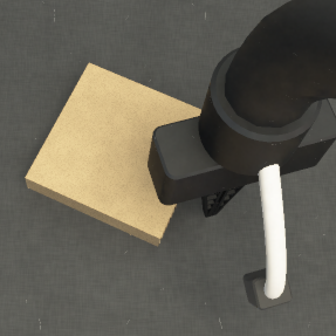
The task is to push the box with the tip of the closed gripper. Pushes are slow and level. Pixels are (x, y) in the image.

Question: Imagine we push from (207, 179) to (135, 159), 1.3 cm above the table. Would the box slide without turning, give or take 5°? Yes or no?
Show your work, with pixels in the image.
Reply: In the image, it goes mostly left.
The center of mass is at (122, 151).
The push's line passes through the center of mass.
Pushing left, through the center of mass, slides it with almost no turn.
Answer: Yes
